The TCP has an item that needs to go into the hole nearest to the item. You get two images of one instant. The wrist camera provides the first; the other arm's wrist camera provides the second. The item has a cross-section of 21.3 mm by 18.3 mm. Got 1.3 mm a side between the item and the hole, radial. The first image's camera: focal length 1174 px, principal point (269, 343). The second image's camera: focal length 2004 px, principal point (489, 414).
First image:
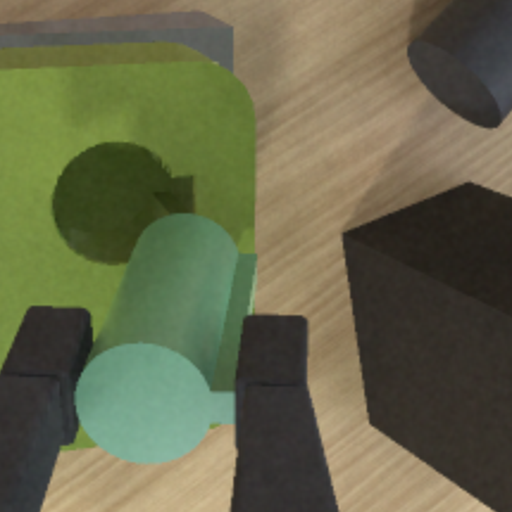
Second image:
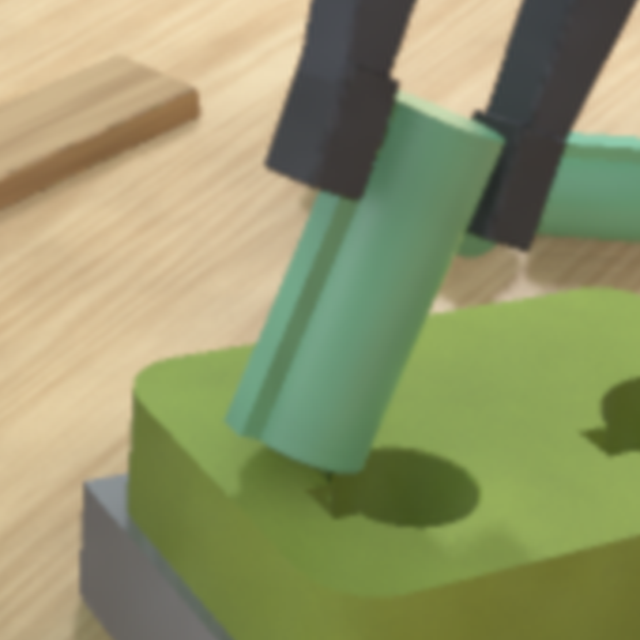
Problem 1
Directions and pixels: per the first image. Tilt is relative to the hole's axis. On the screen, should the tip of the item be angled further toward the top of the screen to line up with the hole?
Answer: No

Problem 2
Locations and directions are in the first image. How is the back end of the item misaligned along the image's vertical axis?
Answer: Tilted down

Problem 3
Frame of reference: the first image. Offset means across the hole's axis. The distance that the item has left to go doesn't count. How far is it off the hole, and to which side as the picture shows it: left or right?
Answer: 11 mm to the right

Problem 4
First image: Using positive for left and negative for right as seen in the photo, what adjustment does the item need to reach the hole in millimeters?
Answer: +11 mm

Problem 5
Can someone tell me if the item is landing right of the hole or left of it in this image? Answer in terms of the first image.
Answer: It's landing right of it.

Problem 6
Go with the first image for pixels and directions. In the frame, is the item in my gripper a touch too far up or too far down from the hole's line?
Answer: down

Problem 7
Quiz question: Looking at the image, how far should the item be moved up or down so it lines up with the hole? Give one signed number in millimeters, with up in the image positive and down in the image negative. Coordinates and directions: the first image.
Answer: +11 mm

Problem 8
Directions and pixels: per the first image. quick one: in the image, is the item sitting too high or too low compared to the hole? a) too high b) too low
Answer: b

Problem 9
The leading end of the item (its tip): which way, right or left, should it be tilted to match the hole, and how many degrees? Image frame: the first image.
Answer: Left, 21°
